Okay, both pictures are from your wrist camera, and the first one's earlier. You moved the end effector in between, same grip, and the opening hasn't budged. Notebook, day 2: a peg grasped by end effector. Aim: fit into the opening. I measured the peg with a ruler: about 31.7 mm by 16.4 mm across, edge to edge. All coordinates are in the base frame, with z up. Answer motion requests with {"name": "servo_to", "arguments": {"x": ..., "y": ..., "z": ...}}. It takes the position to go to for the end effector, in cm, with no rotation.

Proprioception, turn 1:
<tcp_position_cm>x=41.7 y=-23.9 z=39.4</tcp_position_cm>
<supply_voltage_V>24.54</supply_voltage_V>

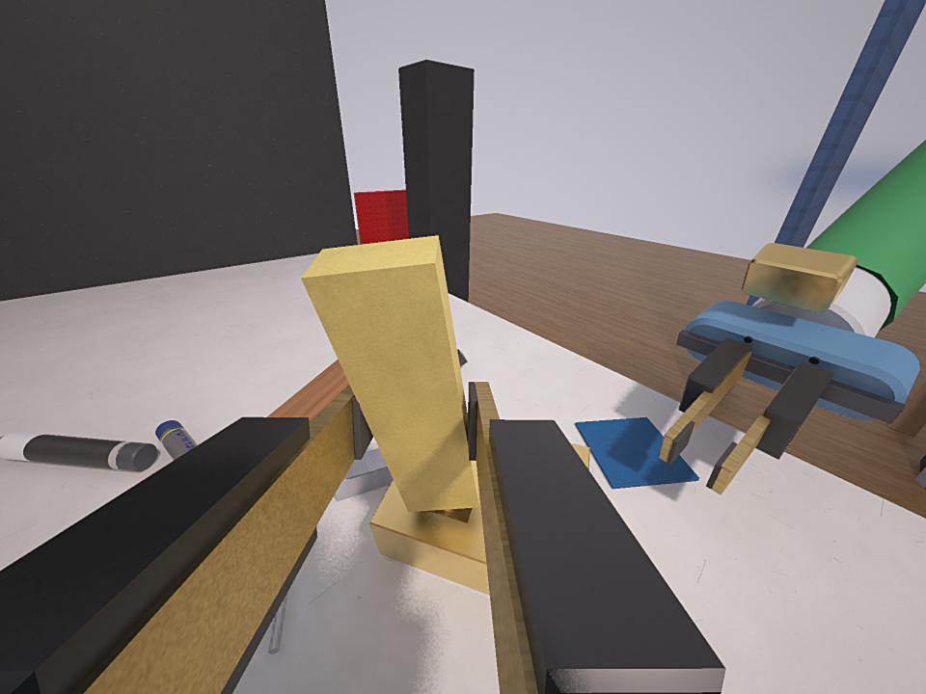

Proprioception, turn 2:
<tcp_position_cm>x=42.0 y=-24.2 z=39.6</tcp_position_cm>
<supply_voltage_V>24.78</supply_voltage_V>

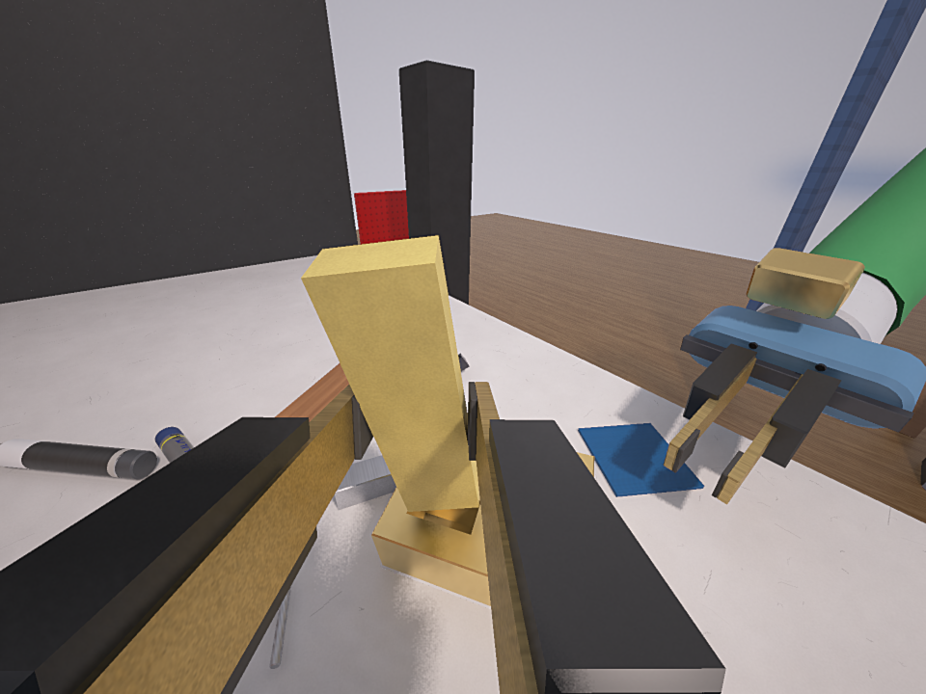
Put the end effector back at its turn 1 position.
{"name": "servo_to", "arguments": {"x": 41.7, "y": -23.9, "z": 39.4}}
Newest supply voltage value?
24.78 V
